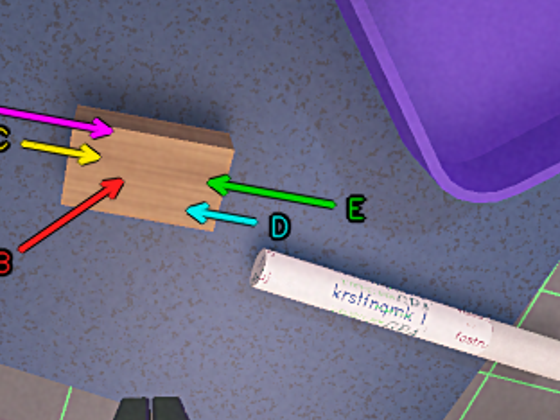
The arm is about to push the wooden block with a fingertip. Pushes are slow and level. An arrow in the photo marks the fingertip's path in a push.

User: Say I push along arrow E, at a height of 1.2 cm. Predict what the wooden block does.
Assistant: It slides along with almost no turn.
